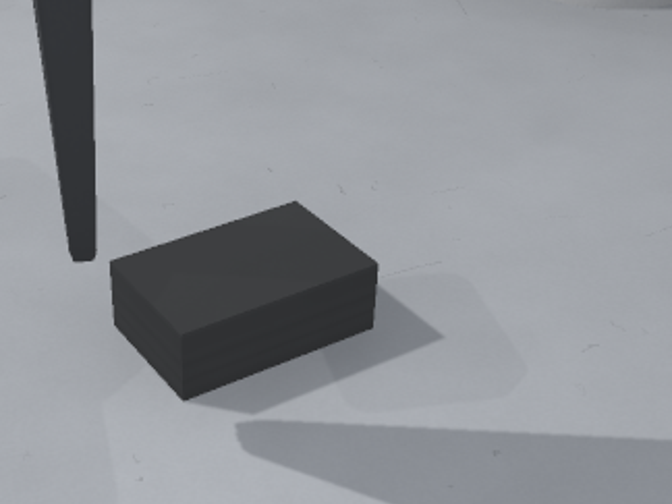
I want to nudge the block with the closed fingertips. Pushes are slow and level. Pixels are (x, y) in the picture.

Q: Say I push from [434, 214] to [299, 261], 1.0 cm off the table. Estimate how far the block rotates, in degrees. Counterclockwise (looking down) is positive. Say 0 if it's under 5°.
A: 0
